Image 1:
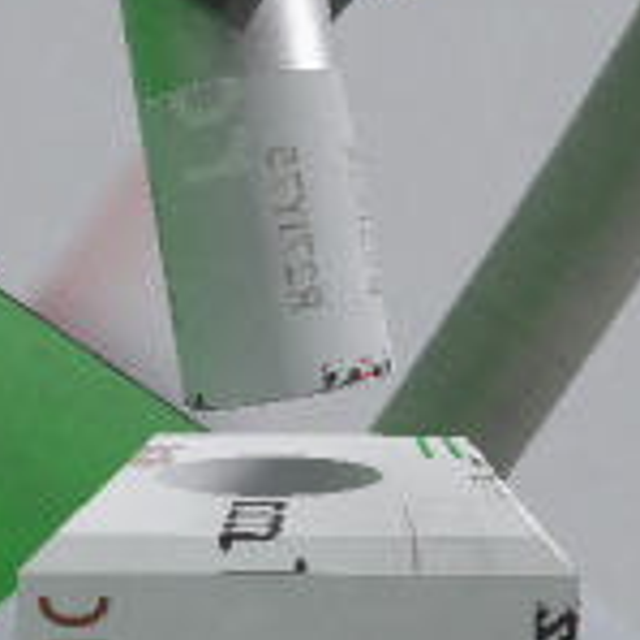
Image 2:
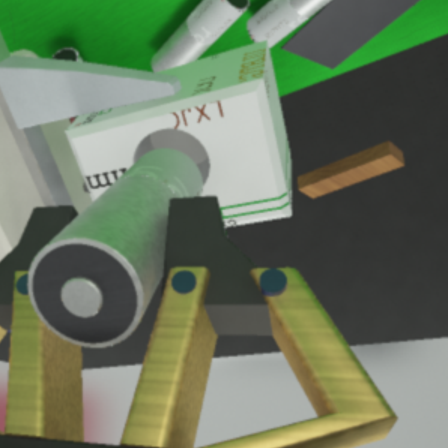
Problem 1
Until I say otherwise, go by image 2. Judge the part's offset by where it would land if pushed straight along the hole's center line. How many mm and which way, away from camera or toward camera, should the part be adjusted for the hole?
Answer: 2.1 mm toward the camera.

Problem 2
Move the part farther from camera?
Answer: No

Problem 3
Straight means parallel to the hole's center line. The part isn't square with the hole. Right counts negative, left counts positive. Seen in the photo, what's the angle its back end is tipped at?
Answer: 5°

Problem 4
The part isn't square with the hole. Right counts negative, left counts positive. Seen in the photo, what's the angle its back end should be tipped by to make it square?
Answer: -5°

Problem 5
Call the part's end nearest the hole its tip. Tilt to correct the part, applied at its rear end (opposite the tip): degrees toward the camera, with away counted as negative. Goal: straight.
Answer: -9°
